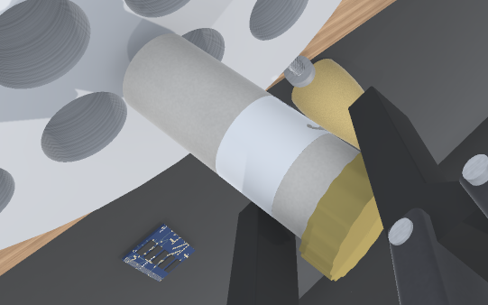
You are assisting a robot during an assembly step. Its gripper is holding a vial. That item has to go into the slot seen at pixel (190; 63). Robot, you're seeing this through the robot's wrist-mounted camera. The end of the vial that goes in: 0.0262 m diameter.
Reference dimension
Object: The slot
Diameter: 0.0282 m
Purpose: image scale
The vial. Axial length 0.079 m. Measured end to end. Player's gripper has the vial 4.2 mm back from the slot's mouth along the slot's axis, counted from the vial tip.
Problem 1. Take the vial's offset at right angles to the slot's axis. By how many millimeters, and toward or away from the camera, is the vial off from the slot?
14.5 mm toward the camera.
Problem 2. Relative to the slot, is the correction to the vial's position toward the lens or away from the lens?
Away from the lens
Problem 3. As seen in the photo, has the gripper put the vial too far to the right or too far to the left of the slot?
It has put it too far to the left.
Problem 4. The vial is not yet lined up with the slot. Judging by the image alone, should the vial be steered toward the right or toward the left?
Toward the right
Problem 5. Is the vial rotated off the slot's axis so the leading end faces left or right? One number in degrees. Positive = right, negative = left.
-10
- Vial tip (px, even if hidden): (155, 71)
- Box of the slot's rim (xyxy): [153, 27, 224, 96]
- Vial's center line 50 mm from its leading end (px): (280, 159)
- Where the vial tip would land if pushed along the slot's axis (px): (148, 62)
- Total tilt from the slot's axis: 10°
